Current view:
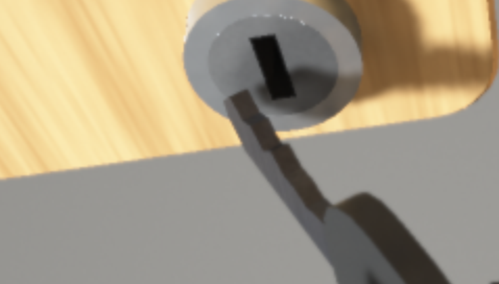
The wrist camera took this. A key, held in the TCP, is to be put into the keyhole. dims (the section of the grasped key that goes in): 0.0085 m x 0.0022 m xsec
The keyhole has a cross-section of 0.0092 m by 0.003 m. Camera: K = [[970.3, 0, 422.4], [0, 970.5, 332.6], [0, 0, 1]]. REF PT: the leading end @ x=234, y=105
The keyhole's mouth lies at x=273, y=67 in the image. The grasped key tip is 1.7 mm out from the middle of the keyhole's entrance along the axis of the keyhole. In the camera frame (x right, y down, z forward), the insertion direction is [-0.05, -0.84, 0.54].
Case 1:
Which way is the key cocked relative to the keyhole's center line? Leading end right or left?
Left
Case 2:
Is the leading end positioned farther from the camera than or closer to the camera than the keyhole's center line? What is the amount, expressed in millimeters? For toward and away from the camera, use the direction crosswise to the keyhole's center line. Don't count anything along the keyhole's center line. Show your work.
Leading end at x=234, y=105, keyhole at x=273, y=67
Gap along the axis ≈ 1.7 mm
Pushed straight in, it lands at x=235, y=94
Its miss has a component of 31.1 px farther from the camera
Scale that way ≈ 6.64 px/mm
Offset = 31.1 / 6.64 = 4.7 mm
Answer: Farther, 4.7 mm
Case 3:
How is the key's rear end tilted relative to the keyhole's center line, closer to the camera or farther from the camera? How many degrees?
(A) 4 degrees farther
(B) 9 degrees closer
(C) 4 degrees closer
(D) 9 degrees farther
B
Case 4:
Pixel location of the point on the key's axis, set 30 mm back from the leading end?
x=367, y=277
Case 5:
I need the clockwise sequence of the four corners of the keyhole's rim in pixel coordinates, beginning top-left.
x=248, y=37, x=275, y=33, x=296, y=96, x=272, y=99
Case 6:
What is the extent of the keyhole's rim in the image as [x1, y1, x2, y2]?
[248, 33, 296, 99]
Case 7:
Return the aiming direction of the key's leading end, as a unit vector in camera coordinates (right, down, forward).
[-0.53, -0.69, 0.49]
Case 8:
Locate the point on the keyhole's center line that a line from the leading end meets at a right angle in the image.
x=273, y=78
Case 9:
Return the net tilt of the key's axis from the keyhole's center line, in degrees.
30 degrees
